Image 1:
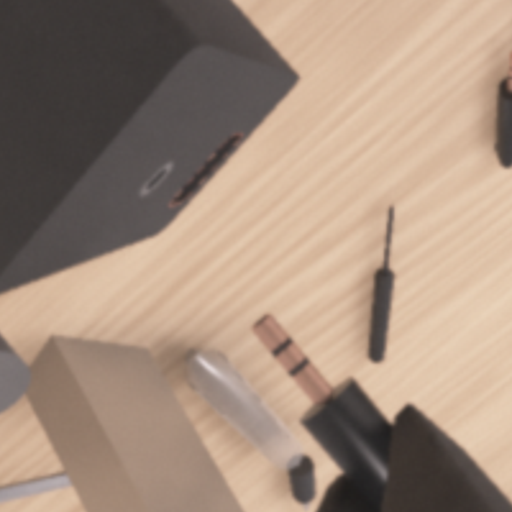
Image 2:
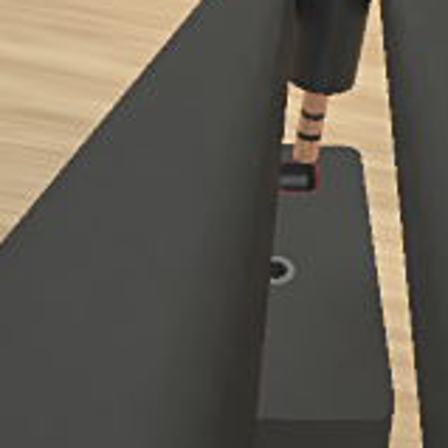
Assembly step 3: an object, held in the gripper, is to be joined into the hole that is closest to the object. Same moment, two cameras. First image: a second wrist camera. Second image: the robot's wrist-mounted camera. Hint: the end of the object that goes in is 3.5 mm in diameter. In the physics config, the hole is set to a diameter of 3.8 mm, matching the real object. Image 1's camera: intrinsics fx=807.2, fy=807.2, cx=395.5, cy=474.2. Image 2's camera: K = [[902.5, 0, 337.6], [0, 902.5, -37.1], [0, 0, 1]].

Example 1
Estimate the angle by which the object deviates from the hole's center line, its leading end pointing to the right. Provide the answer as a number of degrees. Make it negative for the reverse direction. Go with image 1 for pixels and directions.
4.8
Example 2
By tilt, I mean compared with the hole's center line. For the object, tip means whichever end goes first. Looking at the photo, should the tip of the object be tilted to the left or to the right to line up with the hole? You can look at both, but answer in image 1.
To the left.
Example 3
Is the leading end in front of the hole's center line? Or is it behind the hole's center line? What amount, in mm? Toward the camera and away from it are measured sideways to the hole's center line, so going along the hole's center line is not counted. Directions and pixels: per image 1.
0 mm
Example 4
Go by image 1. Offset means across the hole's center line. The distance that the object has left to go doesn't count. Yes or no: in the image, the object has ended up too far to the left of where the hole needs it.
Yes
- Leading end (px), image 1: [259, 319]
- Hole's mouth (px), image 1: [156, 179]
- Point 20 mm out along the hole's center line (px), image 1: [269, 295]
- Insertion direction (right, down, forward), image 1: [-0.68, -0.69, -0.25]
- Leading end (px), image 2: [304, 158]
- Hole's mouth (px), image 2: [275, 270]
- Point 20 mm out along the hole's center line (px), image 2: [282, 160]
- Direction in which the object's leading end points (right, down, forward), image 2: [-0.16, 0.90, 0.41]
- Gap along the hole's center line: 21 mm
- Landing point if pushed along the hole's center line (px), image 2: [295, 275]
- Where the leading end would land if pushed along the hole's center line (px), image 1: [138, 197]
